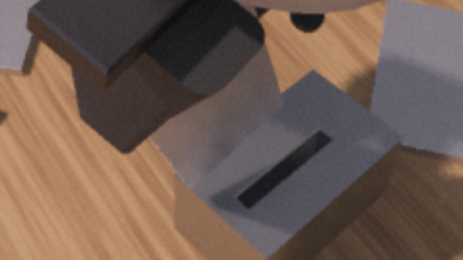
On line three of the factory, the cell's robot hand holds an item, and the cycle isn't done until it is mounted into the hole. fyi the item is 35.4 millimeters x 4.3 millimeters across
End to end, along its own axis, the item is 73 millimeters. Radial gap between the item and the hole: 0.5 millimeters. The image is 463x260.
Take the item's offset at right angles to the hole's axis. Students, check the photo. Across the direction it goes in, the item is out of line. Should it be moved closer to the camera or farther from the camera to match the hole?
Farther

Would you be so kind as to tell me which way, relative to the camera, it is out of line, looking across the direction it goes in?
Toward the camera

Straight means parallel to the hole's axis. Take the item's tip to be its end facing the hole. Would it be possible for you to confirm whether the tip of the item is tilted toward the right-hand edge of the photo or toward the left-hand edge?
It is tilted toward the right-hand edge.

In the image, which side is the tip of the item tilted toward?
Right

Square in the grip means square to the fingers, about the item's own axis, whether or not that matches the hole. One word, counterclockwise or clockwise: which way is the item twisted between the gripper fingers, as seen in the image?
clockwise

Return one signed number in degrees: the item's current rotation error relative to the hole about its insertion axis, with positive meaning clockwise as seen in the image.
4

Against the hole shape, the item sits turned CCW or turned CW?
CW

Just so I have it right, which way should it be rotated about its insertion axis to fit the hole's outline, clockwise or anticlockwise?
Anticlockwise

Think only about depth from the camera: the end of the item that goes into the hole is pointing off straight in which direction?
Away from the camera

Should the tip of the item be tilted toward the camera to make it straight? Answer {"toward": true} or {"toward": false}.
{"toward": true}

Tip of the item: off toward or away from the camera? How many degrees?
Away, 17°

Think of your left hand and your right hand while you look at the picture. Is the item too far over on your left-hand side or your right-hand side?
It's too far over on the left-hand side.

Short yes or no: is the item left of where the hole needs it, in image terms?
Yes
